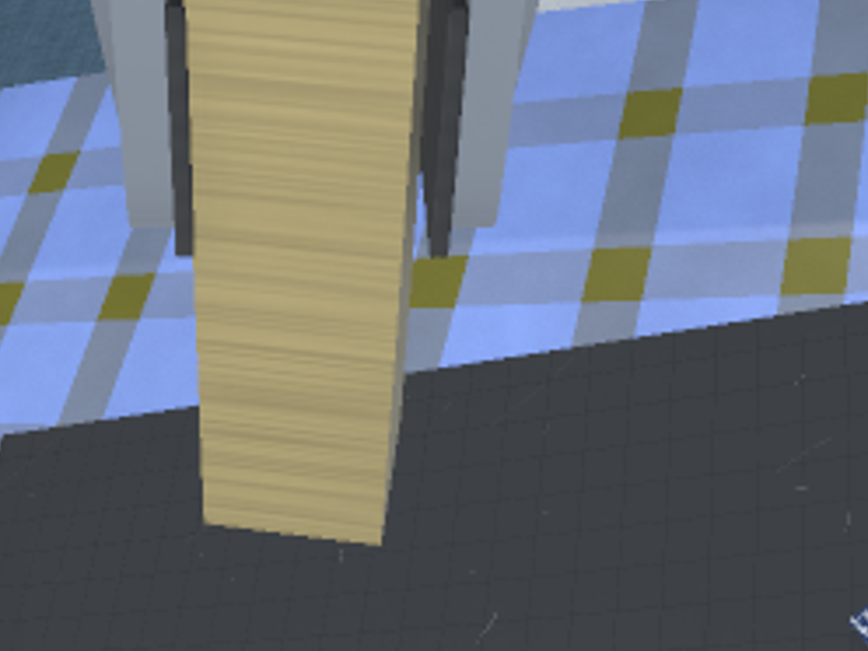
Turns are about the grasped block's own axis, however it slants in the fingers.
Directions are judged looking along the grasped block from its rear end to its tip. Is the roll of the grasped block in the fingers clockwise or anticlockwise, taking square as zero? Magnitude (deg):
clockwise, 9°

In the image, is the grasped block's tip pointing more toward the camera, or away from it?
away

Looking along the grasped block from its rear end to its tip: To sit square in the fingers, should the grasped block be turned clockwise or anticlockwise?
anticlockwise
